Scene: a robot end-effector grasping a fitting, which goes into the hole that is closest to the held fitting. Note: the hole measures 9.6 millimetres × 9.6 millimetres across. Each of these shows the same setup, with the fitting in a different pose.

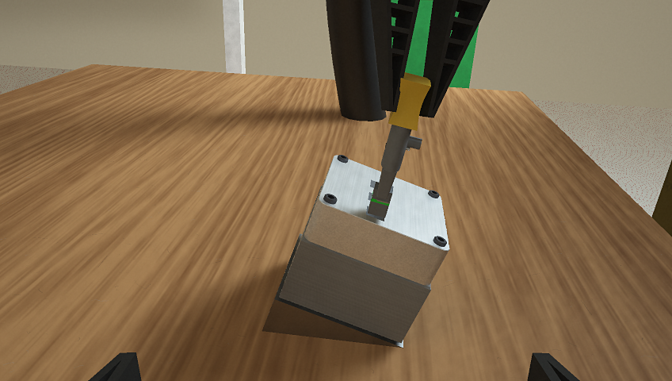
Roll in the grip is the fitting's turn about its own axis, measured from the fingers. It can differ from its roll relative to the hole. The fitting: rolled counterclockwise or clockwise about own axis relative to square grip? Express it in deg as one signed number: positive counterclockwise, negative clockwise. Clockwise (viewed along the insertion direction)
-21
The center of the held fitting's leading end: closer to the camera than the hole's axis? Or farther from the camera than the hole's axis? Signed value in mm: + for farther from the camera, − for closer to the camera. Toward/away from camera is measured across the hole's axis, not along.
-3
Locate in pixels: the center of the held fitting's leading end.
[376, 211]
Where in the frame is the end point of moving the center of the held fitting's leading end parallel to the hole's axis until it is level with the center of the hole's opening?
[374, 216]

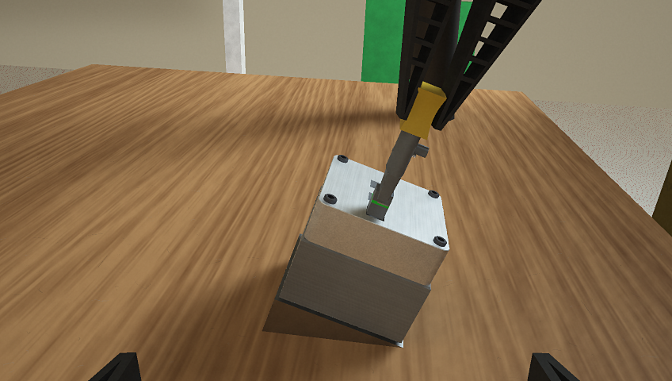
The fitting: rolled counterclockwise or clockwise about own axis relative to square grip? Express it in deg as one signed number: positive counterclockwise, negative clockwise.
-10
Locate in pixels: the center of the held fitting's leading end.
[374, 212]
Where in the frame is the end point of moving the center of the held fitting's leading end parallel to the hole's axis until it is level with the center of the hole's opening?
[374, 213]
